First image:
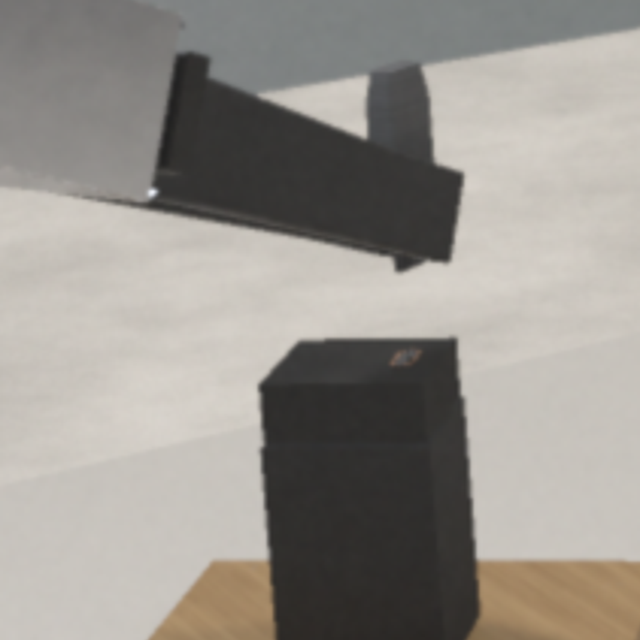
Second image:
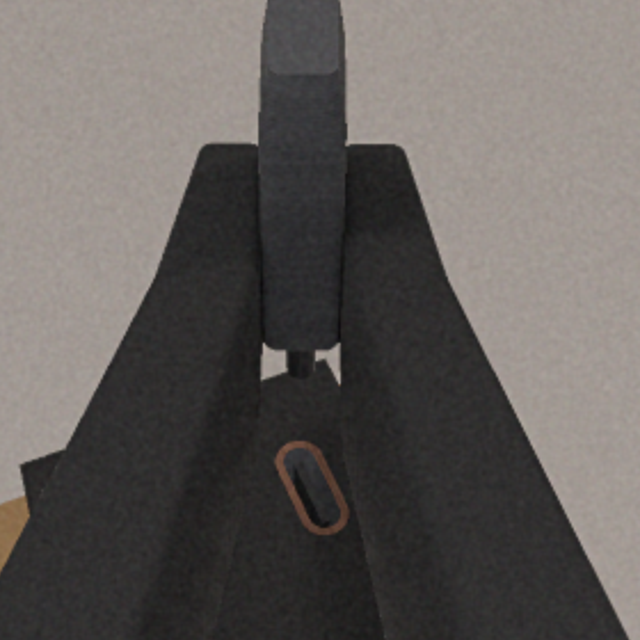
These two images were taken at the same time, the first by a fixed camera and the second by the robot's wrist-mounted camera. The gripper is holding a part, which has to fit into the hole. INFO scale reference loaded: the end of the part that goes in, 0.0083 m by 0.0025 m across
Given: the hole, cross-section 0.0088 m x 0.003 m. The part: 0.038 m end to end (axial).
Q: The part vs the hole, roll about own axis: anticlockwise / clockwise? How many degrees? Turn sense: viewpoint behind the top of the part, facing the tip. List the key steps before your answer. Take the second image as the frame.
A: Across its tip, its midline runs from (286, 340) to (315, 341)
Matched to the hole, that would run from (287, 345) to (314, 336)
So it's rolled about 23° clockwise
So: 23 degrees clockwise
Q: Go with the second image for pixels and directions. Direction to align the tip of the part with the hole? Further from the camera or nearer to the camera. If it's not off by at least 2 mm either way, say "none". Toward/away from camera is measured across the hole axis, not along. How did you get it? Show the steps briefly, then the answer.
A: The second image: tip at (301, 340), hole at (311, 487)
The first image: tip at (410, 267), hole at (405, 357)
Let g be the gap along the axis, d the offset away from the second image's camera, and s the offset to the right in the second image
s ≈ -1.1 mm
In the second image it looks 12.3 mm out along the axis: 0.52 g + 0.85 d + 0.01 s = 12.3
In the first image it looks 16.4 mm out along the axis: 0.96 g + 0.22 d - 0.18 s = 16.4
Solving: g = 15.8 mm, d = 4.8 mm
So: Nearer
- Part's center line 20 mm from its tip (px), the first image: (402, 161)
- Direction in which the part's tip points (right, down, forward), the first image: [0.07, 0.99, 0.10]
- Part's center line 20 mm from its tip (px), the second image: (302, 189)
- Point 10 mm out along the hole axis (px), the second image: (312, 425)
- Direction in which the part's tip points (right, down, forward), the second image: [-0.02, 0.72, 0.70]
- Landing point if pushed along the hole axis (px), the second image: (300, 442)
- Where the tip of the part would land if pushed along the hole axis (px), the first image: (416, 350)
